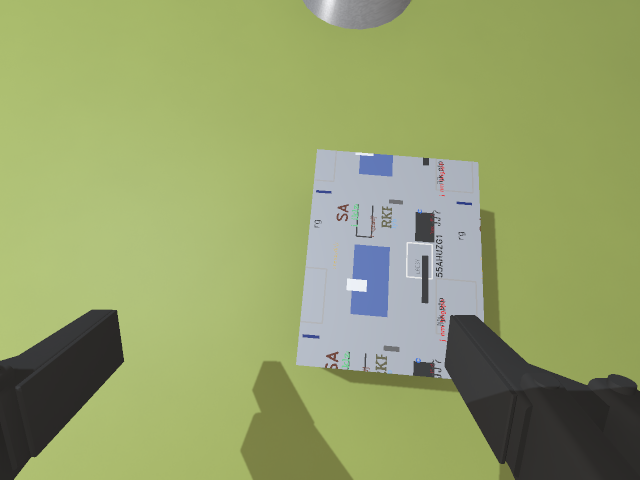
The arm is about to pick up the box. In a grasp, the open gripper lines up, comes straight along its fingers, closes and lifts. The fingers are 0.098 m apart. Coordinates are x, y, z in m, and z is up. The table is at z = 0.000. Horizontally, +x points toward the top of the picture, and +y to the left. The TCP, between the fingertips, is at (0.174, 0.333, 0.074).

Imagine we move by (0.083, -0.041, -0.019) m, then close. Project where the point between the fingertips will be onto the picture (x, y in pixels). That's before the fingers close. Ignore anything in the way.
(393, 131)

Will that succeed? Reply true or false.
false
